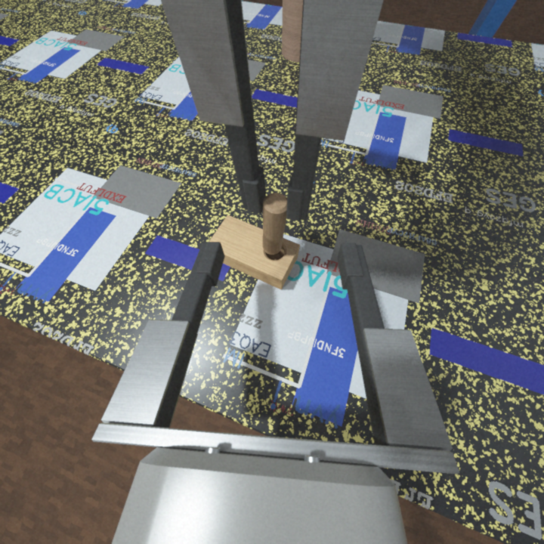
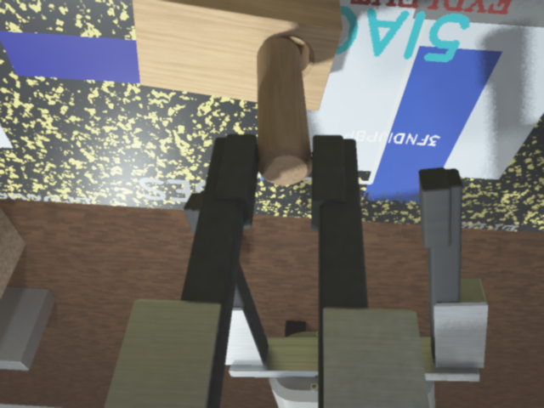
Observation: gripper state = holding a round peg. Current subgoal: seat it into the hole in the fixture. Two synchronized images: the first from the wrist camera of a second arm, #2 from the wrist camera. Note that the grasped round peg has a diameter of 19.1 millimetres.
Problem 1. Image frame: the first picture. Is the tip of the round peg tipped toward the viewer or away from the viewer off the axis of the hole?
Away
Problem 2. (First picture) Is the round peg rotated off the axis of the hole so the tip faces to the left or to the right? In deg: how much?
4° left
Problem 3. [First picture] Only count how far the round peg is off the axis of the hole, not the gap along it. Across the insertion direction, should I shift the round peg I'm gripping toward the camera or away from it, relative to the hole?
I should shift it toward the camera.
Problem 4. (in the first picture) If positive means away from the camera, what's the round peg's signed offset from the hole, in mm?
+3.8 mm
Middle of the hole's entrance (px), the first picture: [275, 250]
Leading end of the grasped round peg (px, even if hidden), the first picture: [271, 247]
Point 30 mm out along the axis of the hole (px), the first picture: [274, 234]
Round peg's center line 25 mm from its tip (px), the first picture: [273, 233]
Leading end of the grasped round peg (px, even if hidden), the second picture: [278, 54]
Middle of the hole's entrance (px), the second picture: [287, 59]
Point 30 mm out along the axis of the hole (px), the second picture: [286, 102]
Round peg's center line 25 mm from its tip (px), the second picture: [280, 90]
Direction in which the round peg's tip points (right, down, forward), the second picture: [-0.03, -0.79, 0.62]
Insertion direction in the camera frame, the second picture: [0.04, -0.78, 0.62]
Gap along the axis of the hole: 0.07 cm
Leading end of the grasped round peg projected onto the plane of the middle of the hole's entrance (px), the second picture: [278, 54]
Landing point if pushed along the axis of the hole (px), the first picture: [271, 247]
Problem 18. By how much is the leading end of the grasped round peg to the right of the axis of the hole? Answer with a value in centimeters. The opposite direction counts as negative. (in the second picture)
-0.43
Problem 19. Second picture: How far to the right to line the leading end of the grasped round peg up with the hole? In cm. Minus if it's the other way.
0.43
